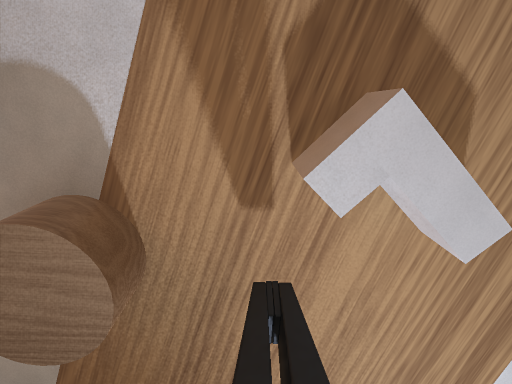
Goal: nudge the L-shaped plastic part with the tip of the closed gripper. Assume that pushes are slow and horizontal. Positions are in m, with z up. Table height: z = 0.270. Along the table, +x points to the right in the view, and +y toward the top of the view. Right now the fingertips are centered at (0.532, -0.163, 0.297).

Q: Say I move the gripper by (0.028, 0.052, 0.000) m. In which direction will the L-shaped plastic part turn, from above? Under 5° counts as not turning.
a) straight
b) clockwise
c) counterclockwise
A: b

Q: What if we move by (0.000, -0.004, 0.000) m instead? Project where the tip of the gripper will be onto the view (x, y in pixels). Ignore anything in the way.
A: (270, 301)

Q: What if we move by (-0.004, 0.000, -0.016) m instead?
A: (261, 274)
